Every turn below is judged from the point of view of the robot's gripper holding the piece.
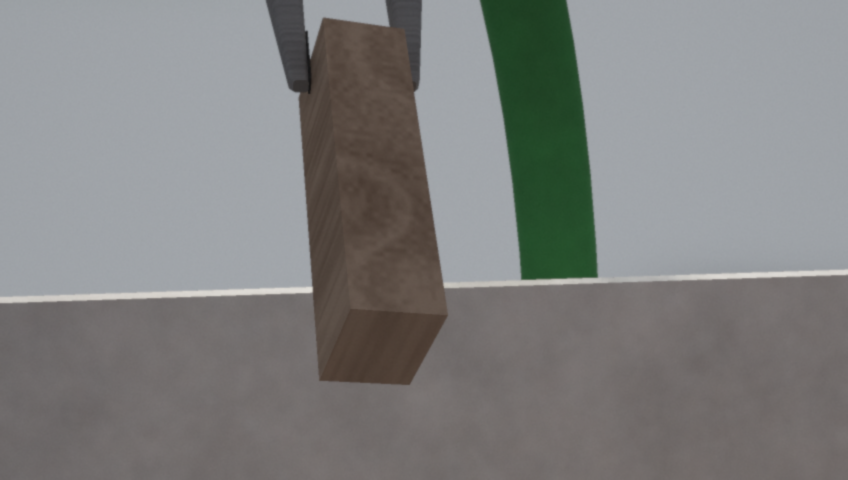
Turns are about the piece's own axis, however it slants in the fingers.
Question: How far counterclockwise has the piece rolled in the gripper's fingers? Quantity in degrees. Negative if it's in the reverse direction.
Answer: 9.2
